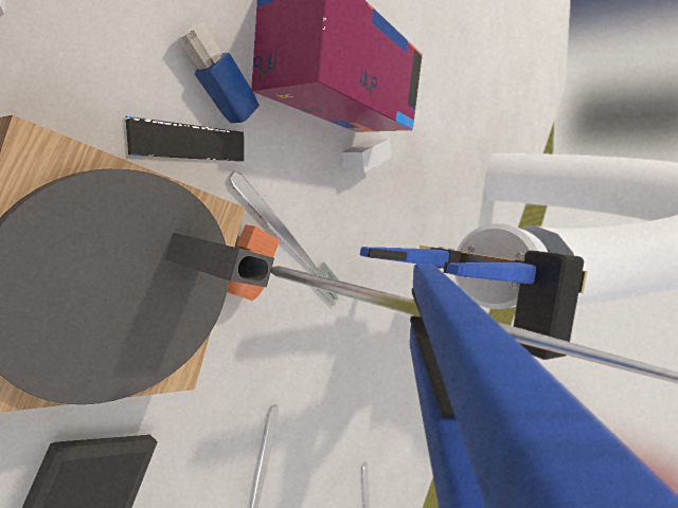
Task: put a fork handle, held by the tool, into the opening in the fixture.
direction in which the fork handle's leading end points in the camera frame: [-0.80, -0.16, 0.57]
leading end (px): (276, 270)
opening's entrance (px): (253, 268)
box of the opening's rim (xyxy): [238, 255, 268, 281]
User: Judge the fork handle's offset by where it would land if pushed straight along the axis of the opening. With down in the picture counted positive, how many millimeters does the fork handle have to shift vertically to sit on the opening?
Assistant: 1 mm
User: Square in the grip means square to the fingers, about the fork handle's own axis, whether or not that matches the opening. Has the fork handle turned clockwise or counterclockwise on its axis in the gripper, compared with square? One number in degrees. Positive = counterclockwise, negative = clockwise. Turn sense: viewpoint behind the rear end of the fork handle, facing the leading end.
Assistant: -25
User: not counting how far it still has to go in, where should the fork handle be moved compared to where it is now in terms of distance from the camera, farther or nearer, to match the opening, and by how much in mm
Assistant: farther, 1 mm
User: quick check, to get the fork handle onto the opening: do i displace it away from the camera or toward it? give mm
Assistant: away from the camera, 1 mm
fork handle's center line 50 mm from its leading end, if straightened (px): (419, 309)
